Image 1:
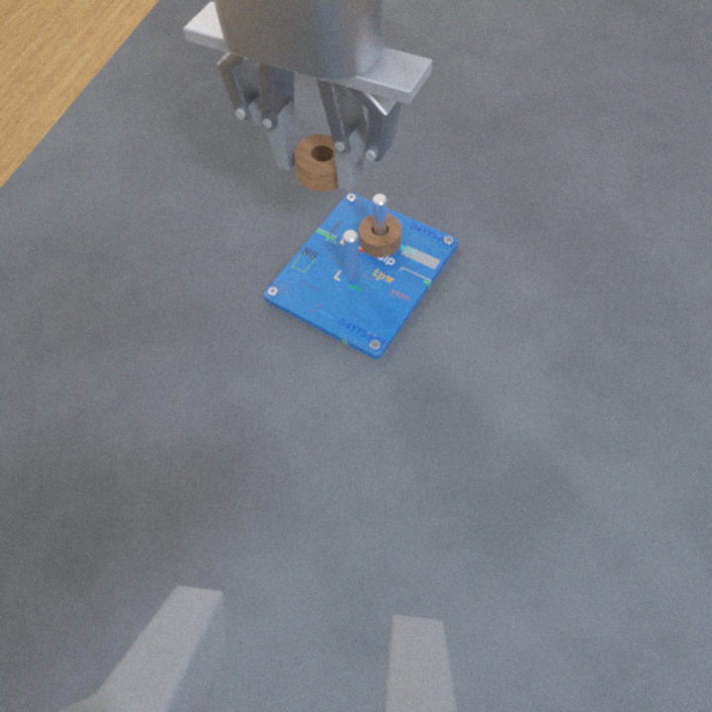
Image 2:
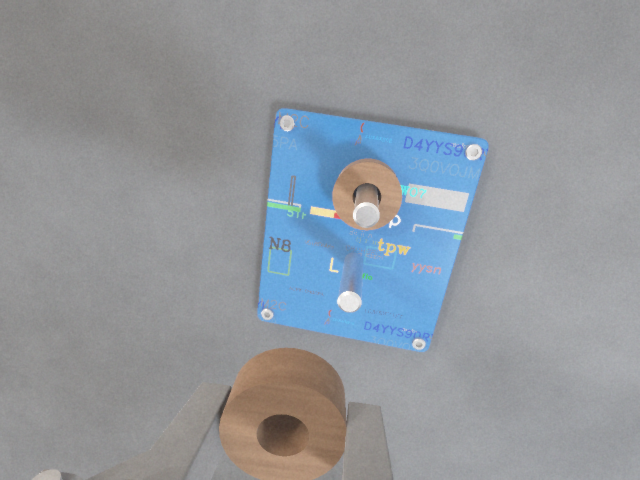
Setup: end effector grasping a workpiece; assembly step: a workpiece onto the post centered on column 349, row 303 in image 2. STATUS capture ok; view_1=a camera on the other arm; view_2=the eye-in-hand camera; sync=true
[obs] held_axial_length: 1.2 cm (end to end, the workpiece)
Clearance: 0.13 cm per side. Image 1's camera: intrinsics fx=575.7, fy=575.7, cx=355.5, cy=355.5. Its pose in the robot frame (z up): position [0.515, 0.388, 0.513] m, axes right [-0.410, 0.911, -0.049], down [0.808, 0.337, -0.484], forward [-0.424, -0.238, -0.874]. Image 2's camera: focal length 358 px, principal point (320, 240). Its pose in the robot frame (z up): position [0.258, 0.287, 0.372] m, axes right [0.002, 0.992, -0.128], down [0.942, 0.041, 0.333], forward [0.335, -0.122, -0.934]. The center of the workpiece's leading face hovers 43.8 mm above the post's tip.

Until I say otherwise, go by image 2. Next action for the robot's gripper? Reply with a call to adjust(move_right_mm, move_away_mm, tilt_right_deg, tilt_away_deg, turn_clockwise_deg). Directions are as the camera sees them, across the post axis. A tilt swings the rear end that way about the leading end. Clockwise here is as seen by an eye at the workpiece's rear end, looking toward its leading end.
adjust(11.9, -3.4, -5, 3, 0)
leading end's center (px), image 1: (322, 172)
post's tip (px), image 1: (350, 234)
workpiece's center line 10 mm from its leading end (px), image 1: (322, 156)
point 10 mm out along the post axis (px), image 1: (349, 222)
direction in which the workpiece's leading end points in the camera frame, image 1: [-0.06, 0.48, 0.88]
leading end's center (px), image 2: (289, 395)
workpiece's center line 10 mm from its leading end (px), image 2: (284, 427)
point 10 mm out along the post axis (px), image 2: (347, 318)
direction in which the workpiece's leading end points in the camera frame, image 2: [0.03, -0.30, 0.95]
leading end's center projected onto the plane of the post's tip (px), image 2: (314, 304)
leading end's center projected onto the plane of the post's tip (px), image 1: (329, 230)
